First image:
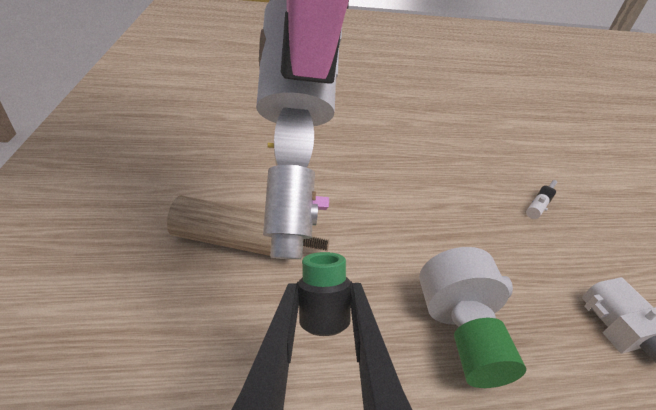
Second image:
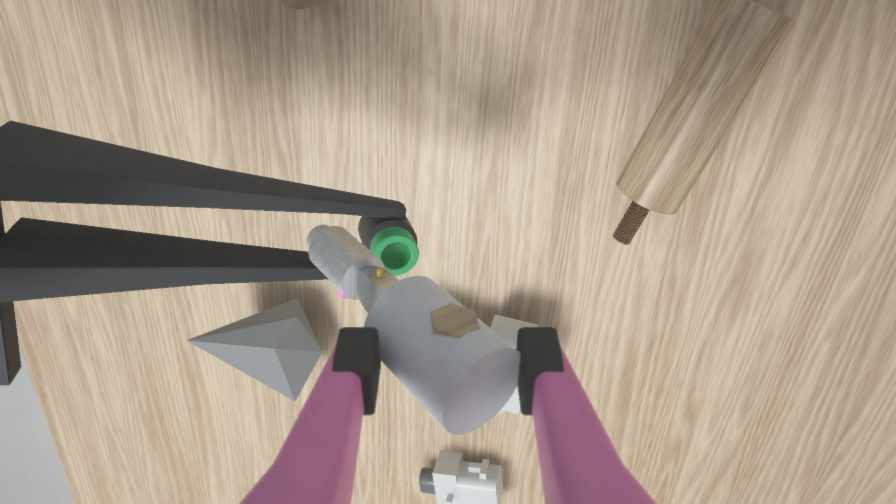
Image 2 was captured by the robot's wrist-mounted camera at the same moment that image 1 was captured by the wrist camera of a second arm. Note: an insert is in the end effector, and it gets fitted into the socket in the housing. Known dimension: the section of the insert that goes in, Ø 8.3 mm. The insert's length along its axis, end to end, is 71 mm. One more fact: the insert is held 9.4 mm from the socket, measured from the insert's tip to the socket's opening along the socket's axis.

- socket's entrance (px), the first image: (324, 258)
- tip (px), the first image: (286, 258)
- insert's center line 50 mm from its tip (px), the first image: (297, 83)
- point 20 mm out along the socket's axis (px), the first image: (323, 199)
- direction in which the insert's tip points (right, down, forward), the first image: [-0.04, 0.98, -0.20]
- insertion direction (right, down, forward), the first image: [0.01, 0.98, 0.20]
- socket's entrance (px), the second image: (396, 256)
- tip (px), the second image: (319, 237)
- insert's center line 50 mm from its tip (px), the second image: (424, 336)
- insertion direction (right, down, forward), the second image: [-0.28, -0.44, 0.85]
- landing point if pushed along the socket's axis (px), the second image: (316, 223)
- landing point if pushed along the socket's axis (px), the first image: (287, 292)
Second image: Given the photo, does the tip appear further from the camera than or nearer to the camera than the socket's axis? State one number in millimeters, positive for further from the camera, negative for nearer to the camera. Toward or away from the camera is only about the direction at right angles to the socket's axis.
-19
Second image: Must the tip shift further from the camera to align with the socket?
yes
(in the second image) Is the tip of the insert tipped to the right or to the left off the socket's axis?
left
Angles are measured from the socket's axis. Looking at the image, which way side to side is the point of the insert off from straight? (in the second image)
Left
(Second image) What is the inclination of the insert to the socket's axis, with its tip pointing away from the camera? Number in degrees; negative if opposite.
-13
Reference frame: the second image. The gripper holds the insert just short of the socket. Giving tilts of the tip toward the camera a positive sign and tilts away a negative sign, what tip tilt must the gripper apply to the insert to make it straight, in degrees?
-13°
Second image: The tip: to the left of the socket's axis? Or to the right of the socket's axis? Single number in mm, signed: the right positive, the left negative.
-19
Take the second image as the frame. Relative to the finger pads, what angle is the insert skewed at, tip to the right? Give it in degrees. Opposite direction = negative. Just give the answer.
-38
